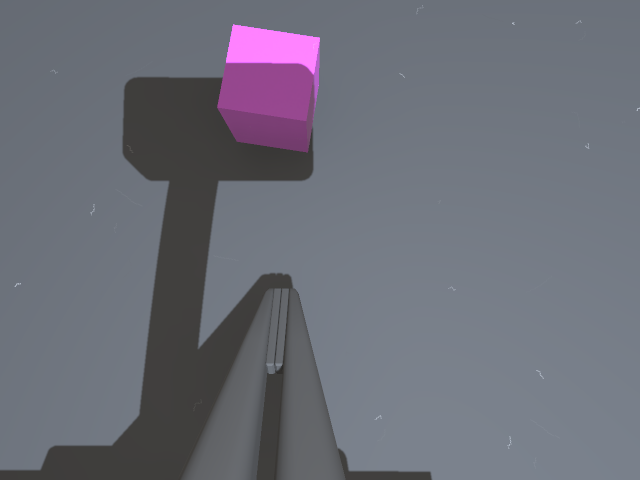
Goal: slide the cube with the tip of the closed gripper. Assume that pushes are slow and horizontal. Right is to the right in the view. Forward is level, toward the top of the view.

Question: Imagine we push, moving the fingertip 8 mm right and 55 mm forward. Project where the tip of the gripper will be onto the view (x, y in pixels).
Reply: [307, 119]

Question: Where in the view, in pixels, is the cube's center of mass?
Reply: [274, 94]

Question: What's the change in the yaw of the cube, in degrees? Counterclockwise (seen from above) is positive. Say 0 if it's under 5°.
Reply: 18

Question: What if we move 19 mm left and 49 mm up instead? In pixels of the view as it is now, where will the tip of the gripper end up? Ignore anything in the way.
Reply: [137, 306]

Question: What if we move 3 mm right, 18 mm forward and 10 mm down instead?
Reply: [293, 239]

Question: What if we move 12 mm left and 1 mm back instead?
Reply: [241, 294]
